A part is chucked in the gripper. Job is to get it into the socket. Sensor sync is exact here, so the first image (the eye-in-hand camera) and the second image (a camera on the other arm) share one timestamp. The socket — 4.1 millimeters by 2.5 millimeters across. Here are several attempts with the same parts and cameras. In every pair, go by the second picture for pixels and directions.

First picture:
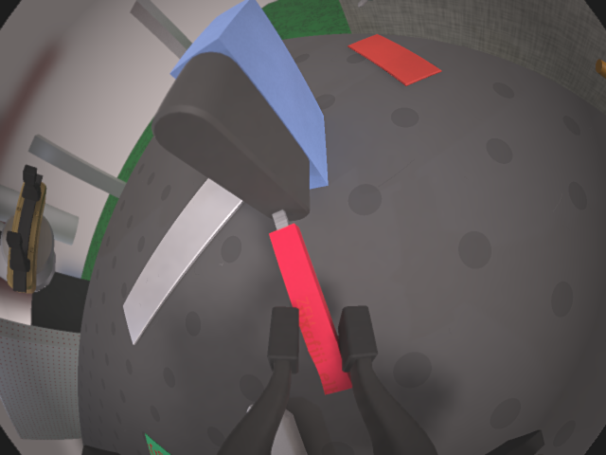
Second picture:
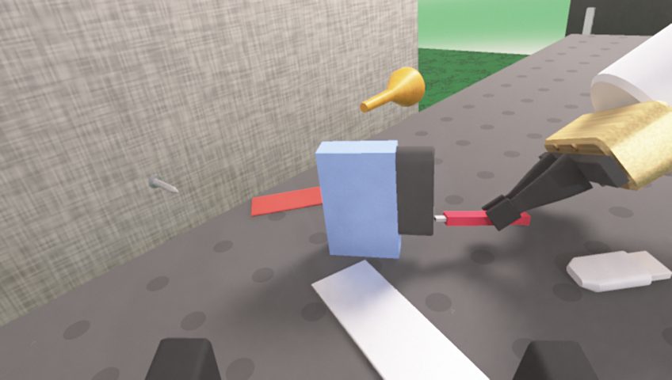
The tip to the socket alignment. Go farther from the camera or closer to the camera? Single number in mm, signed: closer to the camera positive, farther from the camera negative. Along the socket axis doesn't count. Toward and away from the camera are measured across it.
-2.7
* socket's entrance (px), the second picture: x=433, y=223

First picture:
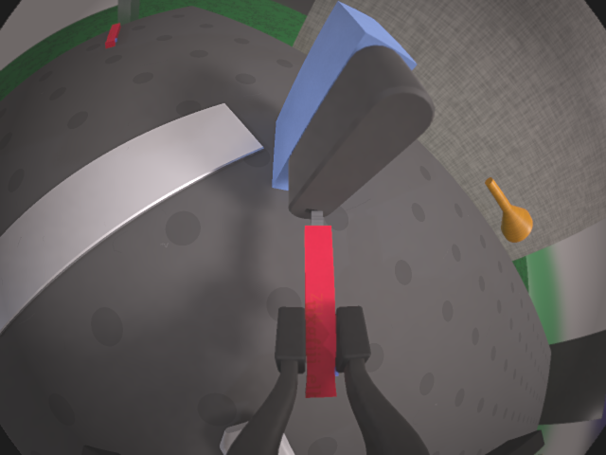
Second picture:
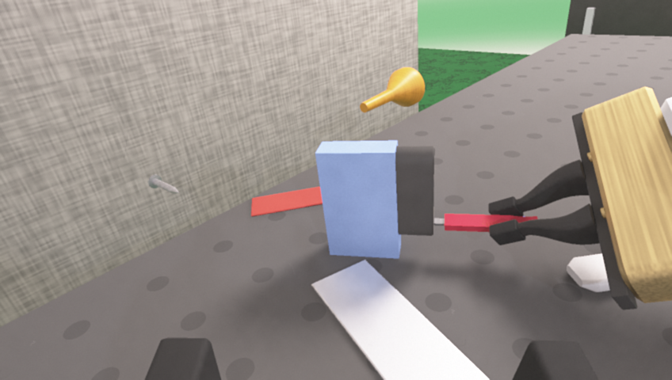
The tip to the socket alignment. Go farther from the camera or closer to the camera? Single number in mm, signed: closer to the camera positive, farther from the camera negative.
1.7
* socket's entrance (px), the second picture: x=433, y=223

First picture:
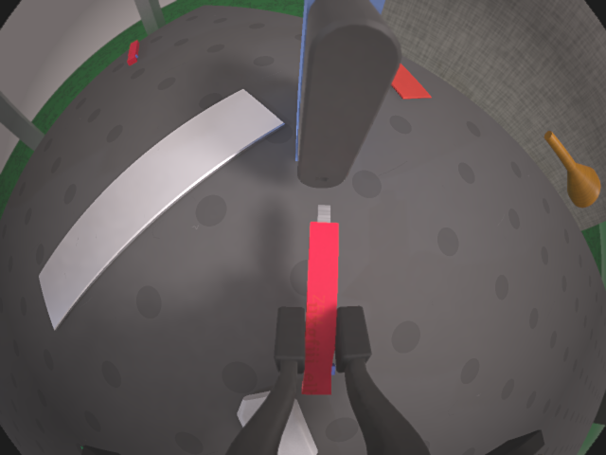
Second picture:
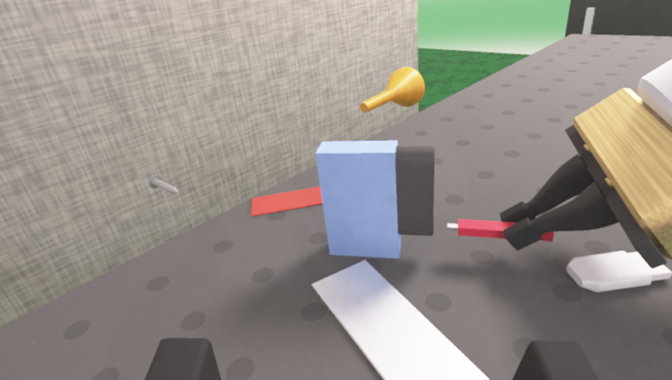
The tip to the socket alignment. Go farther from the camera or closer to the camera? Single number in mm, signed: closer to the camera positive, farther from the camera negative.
2.1
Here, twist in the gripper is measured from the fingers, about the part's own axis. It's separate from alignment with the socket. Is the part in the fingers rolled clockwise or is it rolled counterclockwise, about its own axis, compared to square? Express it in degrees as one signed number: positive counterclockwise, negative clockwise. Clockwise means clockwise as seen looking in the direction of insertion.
0
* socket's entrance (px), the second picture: x=433, y=223
